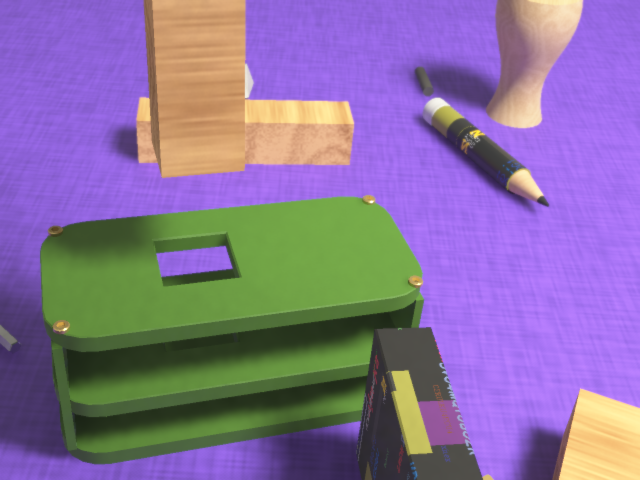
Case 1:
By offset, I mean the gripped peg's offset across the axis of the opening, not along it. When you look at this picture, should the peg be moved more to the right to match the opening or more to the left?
left

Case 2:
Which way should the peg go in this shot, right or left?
It should go left.

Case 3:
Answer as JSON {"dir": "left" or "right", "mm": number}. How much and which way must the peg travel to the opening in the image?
{"dir": "left", "mm": 1}

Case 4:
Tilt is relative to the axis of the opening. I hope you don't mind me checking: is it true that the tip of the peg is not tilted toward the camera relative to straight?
No

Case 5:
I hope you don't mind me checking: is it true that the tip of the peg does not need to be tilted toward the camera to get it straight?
Yes
